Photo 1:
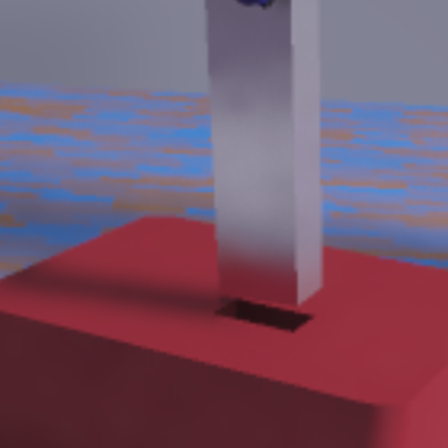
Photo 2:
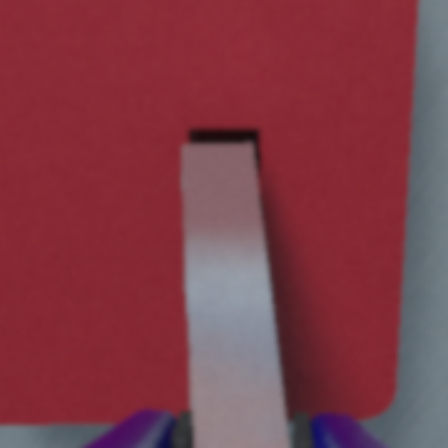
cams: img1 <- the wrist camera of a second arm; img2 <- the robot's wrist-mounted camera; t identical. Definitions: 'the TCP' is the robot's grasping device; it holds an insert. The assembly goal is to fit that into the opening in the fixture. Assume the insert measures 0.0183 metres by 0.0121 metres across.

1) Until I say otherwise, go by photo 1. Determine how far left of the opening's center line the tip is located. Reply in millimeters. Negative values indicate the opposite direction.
-0.9

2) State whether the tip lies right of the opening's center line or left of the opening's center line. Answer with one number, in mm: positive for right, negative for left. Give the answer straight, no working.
0.9

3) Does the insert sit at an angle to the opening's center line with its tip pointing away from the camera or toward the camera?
away

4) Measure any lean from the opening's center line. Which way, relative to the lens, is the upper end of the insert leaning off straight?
Toward the lens

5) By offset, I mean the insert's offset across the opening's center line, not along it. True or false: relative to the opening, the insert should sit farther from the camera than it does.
False

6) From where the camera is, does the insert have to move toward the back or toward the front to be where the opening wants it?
front

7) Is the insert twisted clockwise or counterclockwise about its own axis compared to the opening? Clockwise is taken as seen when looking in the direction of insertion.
clockwise

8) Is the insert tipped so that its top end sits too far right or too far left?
left

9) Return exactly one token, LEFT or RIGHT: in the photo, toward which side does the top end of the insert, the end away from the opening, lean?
LEFT
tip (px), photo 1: (270, 291)
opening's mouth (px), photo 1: (264, 314)
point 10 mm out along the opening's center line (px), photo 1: (268, 270)
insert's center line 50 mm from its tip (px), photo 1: (263, 52)
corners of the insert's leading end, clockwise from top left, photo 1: (219, 295), (245, 277), (322, 286), (297, 305)
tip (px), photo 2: (217, 188)
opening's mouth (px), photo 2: (226, 175)
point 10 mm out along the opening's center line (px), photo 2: (224, 204)
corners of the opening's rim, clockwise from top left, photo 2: (187, 128), (260, 127), (262, 220), (194, 221)
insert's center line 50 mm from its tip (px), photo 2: (233, 393)
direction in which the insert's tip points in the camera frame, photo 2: [-0.08, -0.69, 0.72]
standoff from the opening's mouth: 5.1 mm
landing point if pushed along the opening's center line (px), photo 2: (218, 173)
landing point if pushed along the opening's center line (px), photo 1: (268, 313)
